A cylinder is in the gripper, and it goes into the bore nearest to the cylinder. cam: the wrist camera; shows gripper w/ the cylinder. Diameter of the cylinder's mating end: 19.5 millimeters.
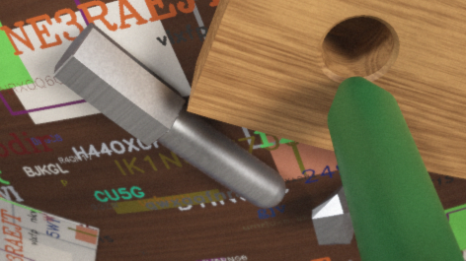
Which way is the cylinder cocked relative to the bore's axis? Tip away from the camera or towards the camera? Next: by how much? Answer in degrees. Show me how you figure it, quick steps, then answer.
If it were straight, the cylinder would be seen about 39° from end-on
It's seen about 39° from end-on
Its back end leans 39 - 39 = 0°
So: 0°
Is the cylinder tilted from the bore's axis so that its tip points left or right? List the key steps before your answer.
Tip at (353, 90)
50 mm back along its center line: (401, 228)
If it were straight, that would be at (385, 232)
The difference has a component of 15.9 px right
At about 4.76 px/mm, that's 15.9 / 4.76 = 3.3 mm
Its back end leans asin(3.3 / 50) = 4° that way, so its tip points left
So: left
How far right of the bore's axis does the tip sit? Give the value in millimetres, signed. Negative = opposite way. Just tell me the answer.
-4.0
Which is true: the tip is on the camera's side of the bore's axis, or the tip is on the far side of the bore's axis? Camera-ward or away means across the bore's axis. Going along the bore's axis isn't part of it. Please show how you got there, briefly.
Tip at (353, 90), bore at (358, 51)
Gap along the axis ≈ 0.5 mm
Pushed straight in, it lands at (353, 89)
Its miss has a component of 34.9 px away from the camera
Scale that way ≈ 2.83 px/mm
Offset = 34.9 / 2.83 = 12.3 mm
So: far side
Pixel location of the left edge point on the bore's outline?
(322, 61)
